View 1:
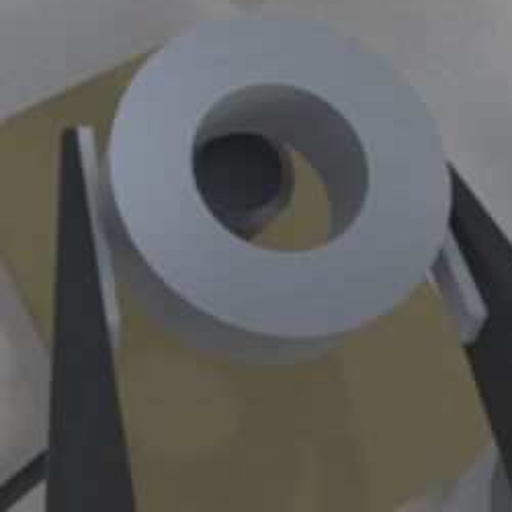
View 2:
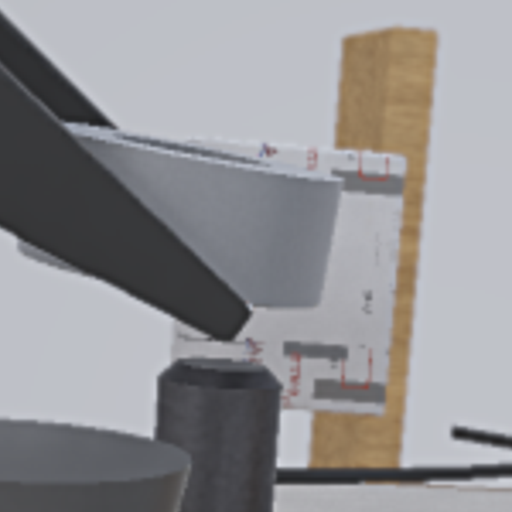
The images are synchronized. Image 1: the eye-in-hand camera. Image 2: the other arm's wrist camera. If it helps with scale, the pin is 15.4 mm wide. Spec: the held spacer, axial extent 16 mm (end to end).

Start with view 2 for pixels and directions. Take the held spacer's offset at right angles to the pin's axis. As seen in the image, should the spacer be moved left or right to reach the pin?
Right
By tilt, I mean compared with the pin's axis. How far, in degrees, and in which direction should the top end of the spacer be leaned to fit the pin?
6° to the left
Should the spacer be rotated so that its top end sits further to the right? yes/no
no
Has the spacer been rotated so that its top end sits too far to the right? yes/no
yes
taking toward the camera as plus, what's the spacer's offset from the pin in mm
-1.7 mm
